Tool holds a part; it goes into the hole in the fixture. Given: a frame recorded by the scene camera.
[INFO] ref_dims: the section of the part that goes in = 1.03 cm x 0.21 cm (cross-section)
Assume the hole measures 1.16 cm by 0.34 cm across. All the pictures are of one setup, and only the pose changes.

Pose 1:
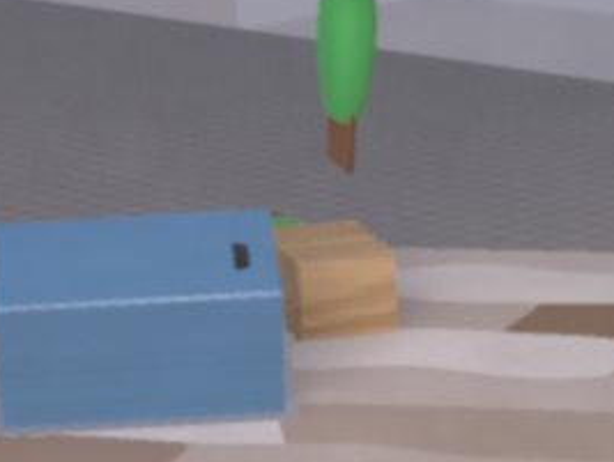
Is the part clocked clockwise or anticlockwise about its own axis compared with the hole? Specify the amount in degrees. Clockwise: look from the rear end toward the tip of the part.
anticlockwise, 23°
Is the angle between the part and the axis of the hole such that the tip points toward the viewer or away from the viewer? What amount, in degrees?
0°
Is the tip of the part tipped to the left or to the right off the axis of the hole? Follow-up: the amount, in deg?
left, 2°
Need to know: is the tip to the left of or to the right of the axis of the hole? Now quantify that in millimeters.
right, 22.3 mm
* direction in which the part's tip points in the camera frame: [0.00, 0.83, 0.56]
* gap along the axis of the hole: 7.1 mm

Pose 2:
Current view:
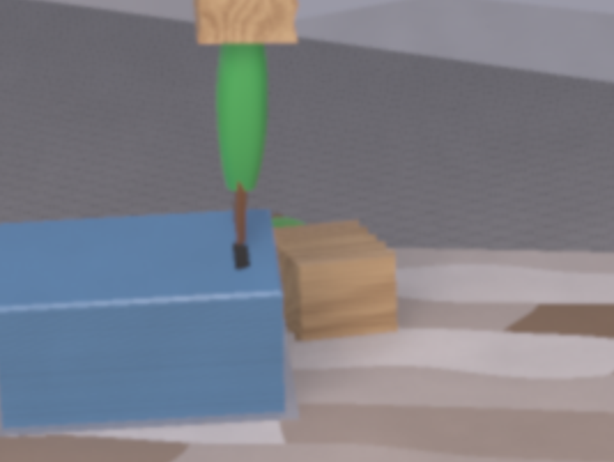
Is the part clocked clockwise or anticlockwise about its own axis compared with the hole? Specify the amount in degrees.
0°
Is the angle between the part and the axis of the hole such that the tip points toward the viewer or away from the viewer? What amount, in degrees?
toward, 1°
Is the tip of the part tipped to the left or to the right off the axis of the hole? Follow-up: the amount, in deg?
left, 2°
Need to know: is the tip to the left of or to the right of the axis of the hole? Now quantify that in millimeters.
left, 0.2 mm
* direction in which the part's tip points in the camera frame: [-0.01, 0.84, 0.55]
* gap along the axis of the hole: 3.6 mm

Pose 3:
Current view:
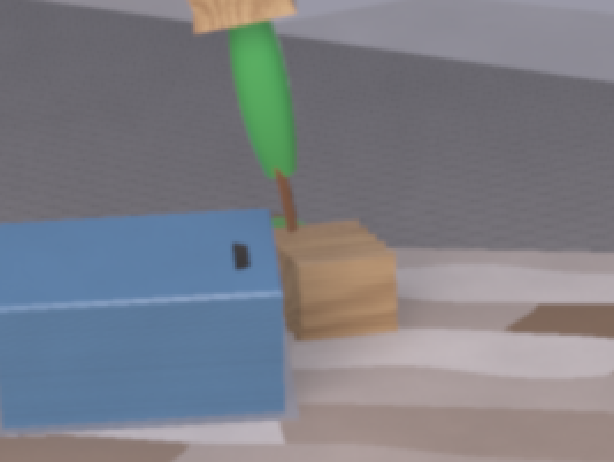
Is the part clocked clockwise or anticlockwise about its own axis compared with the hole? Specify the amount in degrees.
clockwise, 2°
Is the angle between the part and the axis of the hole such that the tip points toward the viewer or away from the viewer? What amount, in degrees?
toward, 1°
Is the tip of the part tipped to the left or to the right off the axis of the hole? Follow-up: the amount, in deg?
right, 10°
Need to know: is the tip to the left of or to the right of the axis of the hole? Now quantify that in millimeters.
right, 10.9 mm
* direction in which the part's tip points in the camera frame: [0.20, 0.82, 0.53]
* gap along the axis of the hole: 17.6 mm

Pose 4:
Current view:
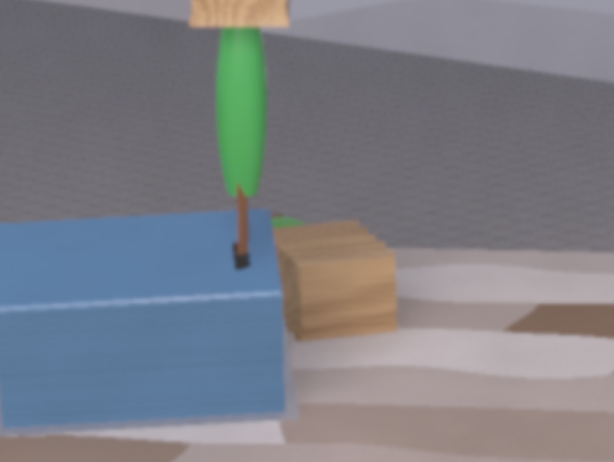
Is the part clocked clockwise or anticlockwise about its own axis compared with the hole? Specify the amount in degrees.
clockwise, 5°
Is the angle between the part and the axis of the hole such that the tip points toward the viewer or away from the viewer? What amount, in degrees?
toward, 11°
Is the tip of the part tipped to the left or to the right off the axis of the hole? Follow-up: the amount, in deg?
left, 1°
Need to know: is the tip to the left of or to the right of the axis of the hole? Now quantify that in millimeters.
right, 0.6 mm
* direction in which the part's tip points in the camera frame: [0.02, 0.92, 0.39]
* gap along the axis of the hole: 6.0 mm

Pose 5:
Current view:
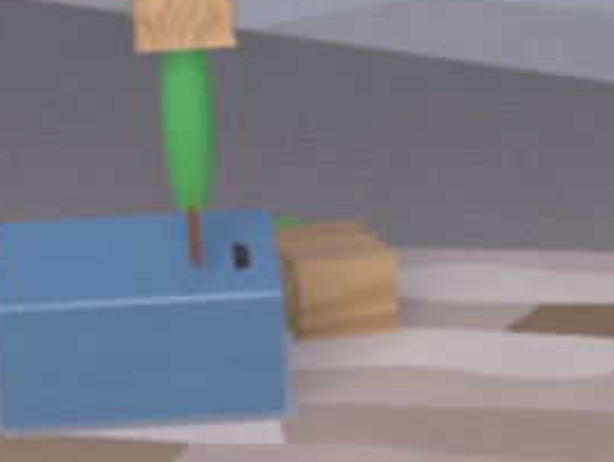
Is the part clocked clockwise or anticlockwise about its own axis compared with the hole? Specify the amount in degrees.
anticlockwise, 1°
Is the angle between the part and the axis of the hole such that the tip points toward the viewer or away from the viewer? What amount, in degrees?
toward, 7°
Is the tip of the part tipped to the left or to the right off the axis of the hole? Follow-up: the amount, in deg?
right, 1°
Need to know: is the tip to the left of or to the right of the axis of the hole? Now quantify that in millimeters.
left, 10.1 mm
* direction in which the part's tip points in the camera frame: [0.04, 0.89, 0.46]
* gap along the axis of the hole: 4.5 mm
